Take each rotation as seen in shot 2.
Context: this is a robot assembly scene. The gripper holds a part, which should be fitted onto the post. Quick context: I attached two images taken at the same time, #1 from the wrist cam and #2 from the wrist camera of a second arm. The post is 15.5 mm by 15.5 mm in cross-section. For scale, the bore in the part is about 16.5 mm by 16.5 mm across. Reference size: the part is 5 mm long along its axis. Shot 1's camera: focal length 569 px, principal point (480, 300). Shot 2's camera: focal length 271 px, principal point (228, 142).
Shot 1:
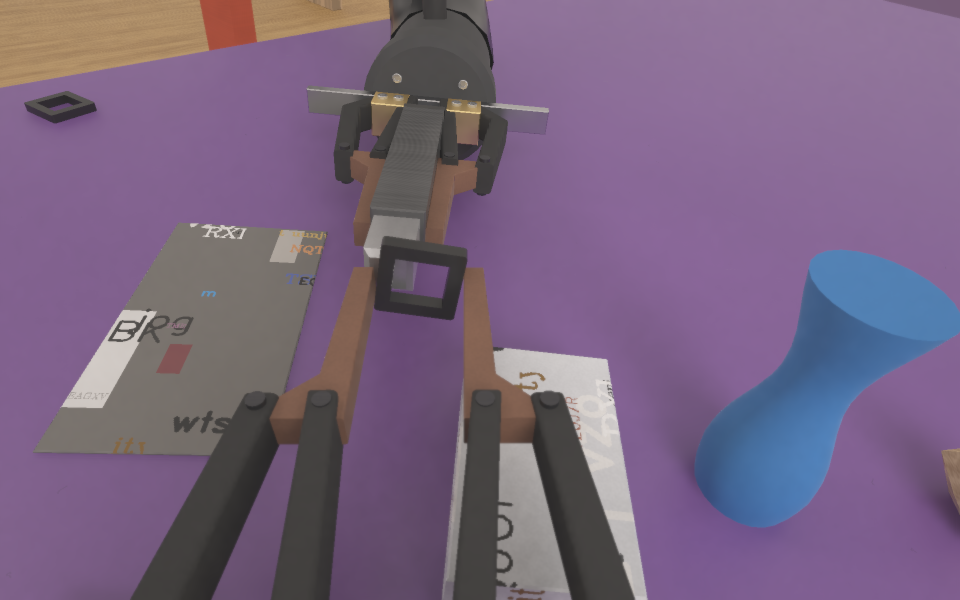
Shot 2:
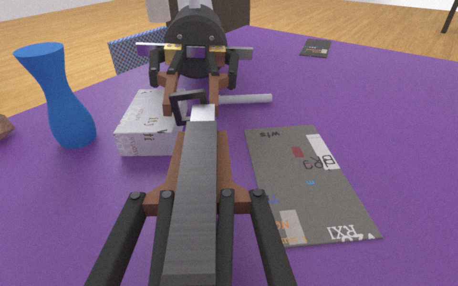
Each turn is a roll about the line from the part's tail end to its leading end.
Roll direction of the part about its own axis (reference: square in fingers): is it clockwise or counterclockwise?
Counterclockwise
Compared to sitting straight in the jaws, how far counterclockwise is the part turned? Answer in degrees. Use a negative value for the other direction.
10
